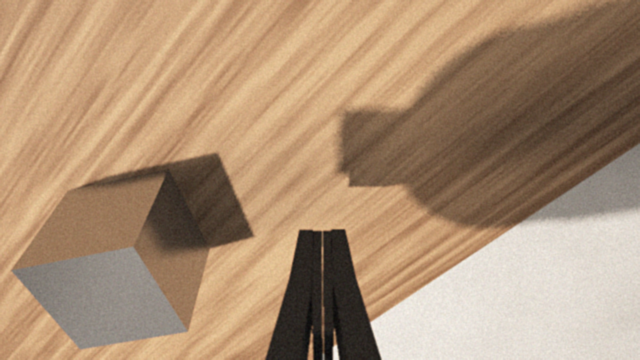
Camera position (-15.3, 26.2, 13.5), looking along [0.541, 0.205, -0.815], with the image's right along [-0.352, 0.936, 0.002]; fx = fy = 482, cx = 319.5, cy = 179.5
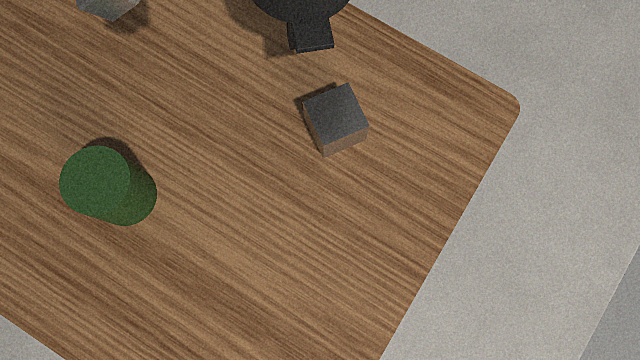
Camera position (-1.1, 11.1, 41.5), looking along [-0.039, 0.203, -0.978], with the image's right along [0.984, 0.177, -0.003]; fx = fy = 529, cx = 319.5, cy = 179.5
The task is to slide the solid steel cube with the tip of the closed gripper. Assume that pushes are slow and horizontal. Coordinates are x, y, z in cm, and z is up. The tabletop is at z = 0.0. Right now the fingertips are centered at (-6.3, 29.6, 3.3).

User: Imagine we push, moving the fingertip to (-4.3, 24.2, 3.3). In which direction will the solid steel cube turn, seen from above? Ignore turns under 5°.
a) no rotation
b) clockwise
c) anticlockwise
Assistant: c

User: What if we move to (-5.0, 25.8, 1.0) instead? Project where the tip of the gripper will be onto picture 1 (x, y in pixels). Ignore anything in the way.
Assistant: (197, 197)
